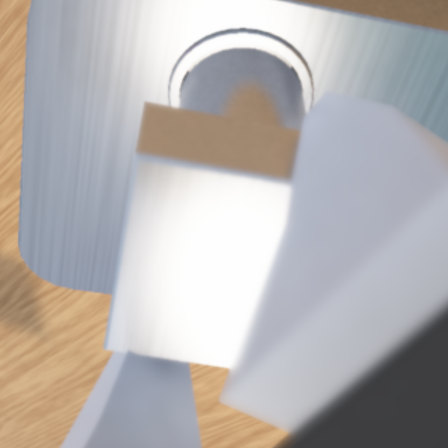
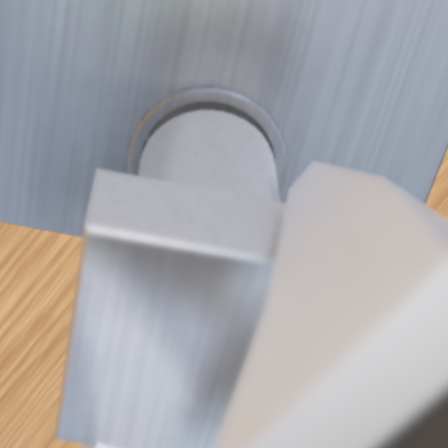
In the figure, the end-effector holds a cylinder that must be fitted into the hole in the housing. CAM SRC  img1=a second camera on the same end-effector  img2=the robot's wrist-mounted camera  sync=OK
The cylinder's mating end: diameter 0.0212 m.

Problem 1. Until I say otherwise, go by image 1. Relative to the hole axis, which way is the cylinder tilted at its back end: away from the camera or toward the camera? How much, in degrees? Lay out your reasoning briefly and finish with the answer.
Leading end at (241,104)
30 mm back along its center line: (244,210)
If it were straight, that would be at (245,223)
The difference has a component of 12.5 px toward the camera
At about 5.27 px/mm, that's 12.5 / 5.27 = 2.4 mm
Its back end leans asin(2.4 / 30) = 5° that way, so its leading end points away from the camera
Final answer: Toward, 5°
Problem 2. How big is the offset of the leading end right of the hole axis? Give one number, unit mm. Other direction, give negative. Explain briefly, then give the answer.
Leading end at (241,104), hole at (241,98)
Gap along the axis ≈ 2.0 mm
Pushed straight in, it lands at (241,97)
Its miss has a component of 0.1 px right
Scale that way ≈ 5.79 px/mm
Offset = 0.1 / 5.79 = 0.0 mm
Final answer: 0.0
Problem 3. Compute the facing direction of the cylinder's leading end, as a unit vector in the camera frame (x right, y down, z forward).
[-0.01, -0.61, 0.79]
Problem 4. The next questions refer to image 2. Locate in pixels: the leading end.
(207,172)
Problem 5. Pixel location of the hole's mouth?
(207,166)
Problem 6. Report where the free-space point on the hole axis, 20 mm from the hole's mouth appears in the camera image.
(206,226)
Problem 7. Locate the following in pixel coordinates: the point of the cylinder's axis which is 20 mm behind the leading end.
(207,244)
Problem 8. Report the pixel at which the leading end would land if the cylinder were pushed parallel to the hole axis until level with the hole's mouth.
(207,167)
